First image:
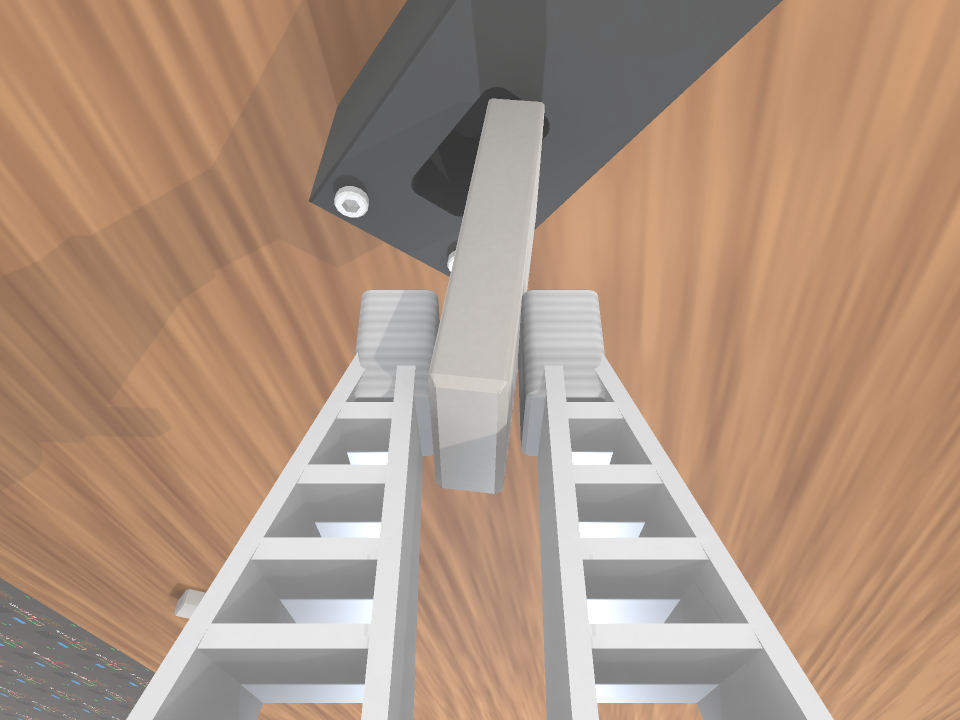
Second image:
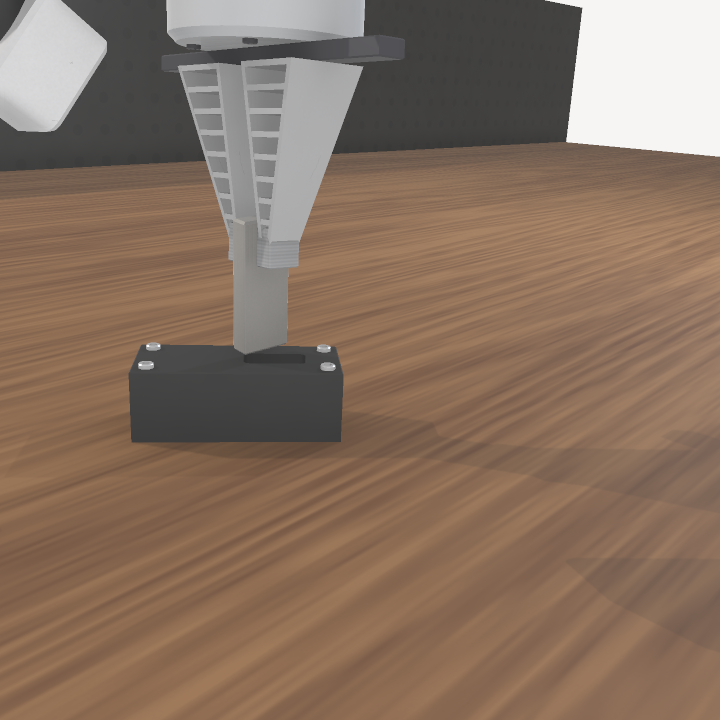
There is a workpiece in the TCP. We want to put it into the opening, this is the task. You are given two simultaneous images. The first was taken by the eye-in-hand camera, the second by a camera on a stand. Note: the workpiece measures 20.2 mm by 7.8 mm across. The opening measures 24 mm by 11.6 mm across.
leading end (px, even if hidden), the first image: (514, 159)
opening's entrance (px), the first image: (477, 157)
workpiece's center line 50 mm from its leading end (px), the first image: (468, 437)
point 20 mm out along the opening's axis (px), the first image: (468, 248)
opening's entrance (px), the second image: (274, 358)
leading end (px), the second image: (260, 347)
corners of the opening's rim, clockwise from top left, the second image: (243, 353), (305, 354), (306, 363), (243, 363)
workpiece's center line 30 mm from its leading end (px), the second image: (261, 272)
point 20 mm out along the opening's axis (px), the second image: (275, 308)
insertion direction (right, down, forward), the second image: [-0.05, 0.95, 0.32]
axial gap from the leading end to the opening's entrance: 3.6 mm
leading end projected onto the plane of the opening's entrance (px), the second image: (260, 355)
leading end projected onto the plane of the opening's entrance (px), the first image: (515, 144)
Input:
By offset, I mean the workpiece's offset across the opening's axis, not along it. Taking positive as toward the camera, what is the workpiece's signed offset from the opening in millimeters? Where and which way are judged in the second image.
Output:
-3.0 mm
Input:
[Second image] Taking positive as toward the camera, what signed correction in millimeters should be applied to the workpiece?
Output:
+3.0 mm
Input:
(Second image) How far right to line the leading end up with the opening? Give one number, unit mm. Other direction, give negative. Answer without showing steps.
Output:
5.5
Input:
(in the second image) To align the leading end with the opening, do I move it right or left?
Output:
right
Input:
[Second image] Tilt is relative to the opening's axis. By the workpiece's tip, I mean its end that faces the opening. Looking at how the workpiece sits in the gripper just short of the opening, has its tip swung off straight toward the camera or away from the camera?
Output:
Its tip has swung 5° away from the camera.
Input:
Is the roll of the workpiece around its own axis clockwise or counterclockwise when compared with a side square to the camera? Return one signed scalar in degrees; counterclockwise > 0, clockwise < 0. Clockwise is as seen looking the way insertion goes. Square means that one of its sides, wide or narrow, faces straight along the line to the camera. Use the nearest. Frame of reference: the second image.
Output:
36
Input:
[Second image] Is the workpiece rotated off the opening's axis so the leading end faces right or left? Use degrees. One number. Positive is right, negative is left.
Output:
0
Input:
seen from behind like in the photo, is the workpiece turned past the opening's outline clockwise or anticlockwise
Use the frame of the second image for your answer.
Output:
anticlockwise
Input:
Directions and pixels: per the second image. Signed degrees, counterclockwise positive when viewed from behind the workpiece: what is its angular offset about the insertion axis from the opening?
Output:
+36
